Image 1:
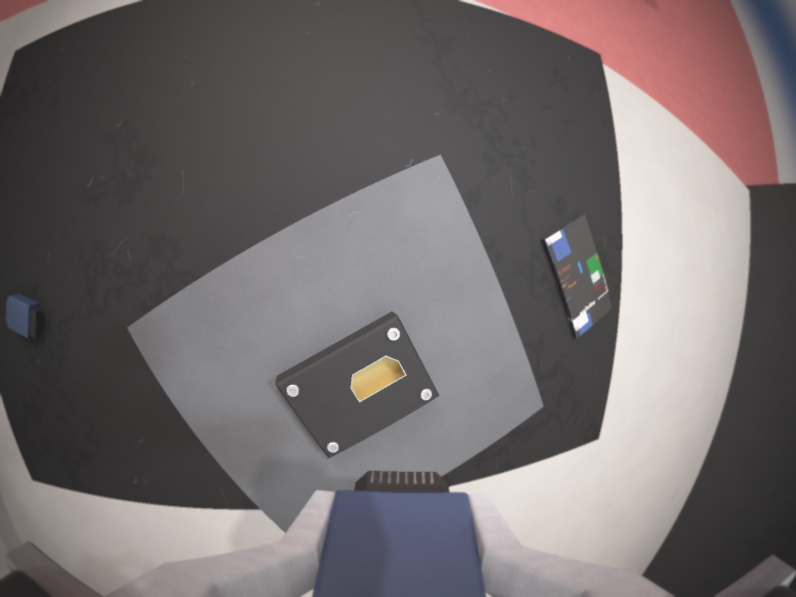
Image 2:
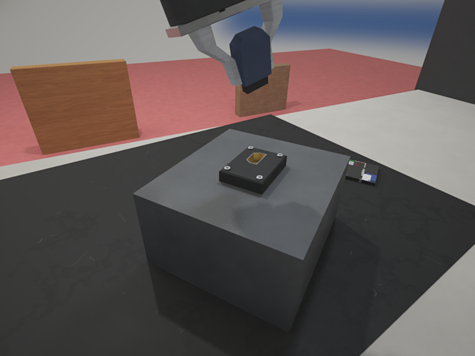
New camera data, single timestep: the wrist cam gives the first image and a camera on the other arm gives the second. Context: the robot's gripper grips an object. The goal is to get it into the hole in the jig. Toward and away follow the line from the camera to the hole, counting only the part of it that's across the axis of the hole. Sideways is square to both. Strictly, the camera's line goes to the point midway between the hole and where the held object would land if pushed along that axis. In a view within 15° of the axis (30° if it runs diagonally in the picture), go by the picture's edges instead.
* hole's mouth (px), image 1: (376, 377)
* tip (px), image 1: (402, 486)
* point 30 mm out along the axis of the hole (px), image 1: (393, 407)
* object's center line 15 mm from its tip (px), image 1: (400, 538)
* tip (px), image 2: (253, 86)
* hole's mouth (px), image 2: (255, 157)
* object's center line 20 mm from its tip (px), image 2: (251, 63)
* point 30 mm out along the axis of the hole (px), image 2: (257, 128)
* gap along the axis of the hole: 68.9 mm
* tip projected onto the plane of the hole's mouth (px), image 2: (250, 160)
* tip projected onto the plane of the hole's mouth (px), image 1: (358, 383)
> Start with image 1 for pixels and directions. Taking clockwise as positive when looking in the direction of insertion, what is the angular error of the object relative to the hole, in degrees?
27°
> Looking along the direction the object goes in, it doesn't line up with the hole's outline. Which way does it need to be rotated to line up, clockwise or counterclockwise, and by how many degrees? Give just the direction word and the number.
counterclockwise 27
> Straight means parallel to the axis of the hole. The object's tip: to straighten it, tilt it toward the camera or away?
Away, by 2°.
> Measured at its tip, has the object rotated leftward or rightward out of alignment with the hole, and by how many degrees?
Rightward, 18°
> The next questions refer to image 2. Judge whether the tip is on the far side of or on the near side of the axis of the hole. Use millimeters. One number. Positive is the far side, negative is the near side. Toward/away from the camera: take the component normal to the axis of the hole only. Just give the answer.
-6.3
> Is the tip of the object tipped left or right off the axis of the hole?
right
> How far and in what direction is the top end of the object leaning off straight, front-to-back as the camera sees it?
17° toward the camera
